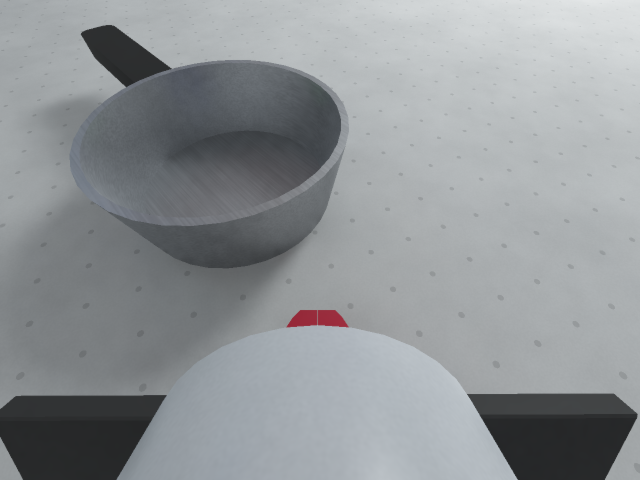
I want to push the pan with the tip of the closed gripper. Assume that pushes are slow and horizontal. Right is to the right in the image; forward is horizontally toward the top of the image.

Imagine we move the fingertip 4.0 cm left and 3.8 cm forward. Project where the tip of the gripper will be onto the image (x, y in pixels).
[230, 235]

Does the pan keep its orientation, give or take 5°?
No.
